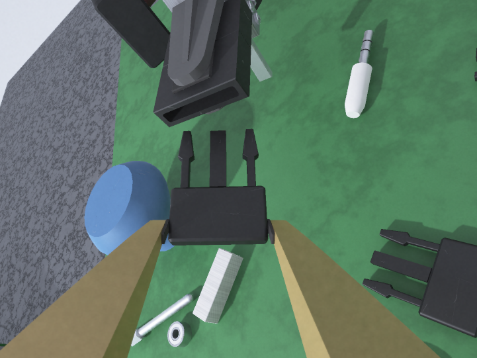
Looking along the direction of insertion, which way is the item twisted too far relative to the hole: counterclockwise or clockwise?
clockwise
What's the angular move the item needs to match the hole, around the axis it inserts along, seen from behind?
29 degrees counterclockwise
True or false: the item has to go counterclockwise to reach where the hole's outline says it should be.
True.
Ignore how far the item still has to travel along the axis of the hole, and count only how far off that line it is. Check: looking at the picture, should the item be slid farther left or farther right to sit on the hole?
Farther left
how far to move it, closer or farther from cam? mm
closer, 13.0 mm
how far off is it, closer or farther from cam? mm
farther, 13.0 mm
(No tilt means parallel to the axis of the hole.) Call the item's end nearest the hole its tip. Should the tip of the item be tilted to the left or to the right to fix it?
The tip should be tilted to the right.
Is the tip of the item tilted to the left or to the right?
The tip is tilted to the left.
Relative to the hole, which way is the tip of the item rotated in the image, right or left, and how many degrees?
Left, 4 degrees
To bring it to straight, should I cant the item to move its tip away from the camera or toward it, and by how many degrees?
Tip away from the camera, 5°
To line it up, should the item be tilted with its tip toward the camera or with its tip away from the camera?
Tilt it 5° with its tip away from the camera.
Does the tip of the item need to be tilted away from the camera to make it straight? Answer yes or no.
yes
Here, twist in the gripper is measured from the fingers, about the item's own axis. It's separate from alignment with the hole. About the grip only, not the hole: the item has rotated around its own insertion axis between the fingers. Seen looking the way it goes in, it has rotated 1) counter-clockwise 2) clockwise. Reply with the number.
1
